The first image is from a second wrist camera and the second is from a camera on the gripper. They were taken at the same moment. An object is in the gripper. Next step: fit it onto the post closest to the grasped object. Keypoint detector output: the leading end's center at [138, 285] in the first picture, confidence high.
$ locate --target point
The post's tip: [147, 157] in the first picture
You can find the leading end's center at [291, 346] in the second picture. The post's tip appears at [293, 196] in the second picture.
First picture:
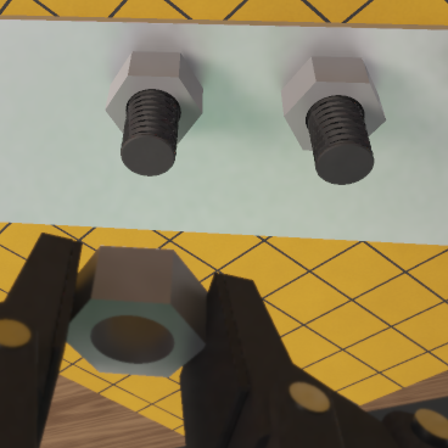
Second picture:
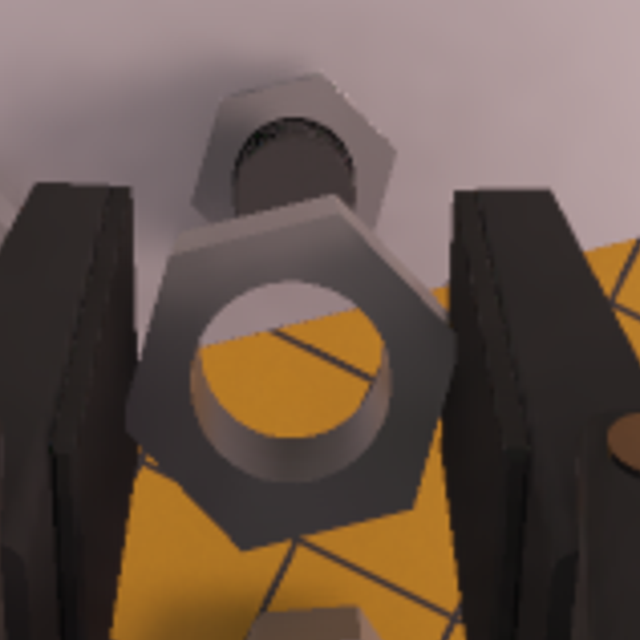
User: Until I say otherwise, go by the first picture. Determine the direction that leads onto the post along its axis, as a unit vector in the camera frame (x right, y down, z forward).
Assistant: [0.10, -0.66, 0.74]
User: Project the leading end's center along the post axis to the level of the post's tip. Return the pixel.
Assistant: [155, 136]
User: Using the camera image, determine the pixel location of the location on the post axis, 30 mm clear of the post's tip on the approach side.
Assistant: [134, 269]
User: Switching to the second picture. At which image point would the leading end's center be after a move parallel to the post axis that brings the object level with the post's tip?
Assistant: [292, 258]
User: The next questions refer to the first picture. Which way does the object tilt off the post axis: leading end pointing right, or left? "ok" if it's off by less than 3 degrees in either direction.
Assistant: ok
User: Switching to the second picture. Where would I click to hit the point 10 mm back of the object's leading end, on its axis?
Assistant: [290, 381]
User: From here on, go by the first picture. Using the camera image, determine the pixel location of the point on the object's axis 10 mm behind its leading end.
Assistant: [132, 339]
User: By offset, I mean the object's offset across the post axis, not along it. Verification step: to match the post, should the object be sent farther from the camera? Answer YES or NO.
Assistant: YES
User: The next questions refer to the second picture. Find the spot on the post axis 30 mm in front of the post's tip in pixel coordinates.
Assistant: [293, 245]
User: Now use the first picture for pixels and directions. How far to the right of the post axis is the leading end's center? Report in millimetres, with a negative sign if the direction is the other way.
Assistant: 1.0
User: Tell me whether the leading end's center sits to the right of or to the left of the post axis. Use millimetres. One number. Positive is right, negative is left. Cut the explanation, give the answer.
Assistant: 1.0
